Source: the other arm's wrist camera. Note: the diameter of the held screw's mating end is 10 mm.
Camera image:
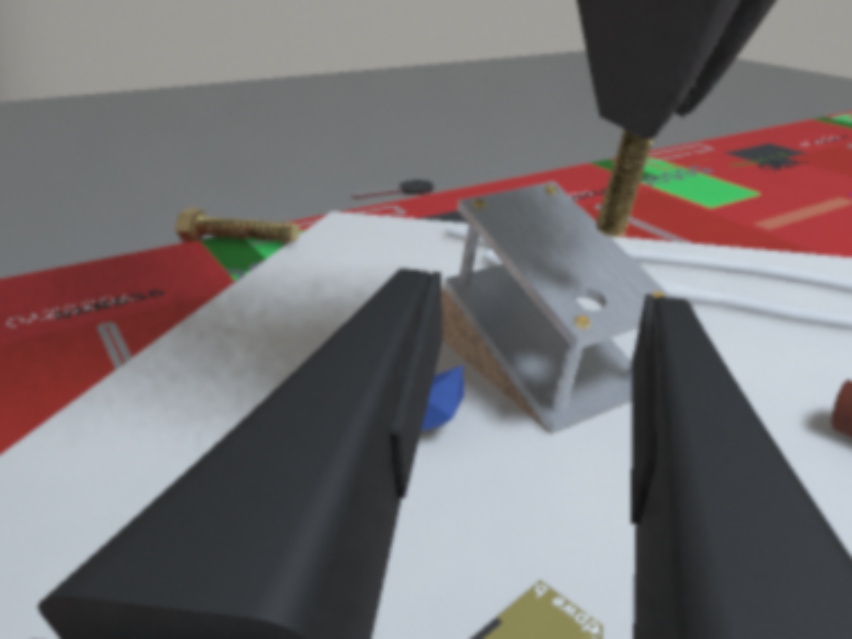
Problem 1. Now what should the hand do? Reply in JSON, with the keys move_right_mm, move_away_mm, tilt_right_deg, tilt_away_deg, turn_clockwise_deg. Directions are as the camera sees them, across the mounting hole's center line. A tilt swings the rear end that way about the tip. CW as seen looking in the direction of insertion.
{"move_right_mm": -0.1, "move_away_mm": -4.1, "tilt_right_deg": -1, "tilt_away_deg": -2, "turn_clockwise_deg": 0}
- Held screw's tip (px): (609, 229)
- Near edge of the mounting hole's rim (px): (586, 309)
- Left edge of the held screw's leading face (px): (595, 224)
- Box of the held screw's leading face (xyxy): [595, 220, 624, 238]
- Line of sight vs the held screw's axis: 58°
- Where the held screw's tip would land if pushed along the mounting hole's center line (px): (592, 291)
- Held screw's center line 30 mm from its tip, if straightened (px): (632, 149)
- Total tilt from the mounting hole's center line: 2°
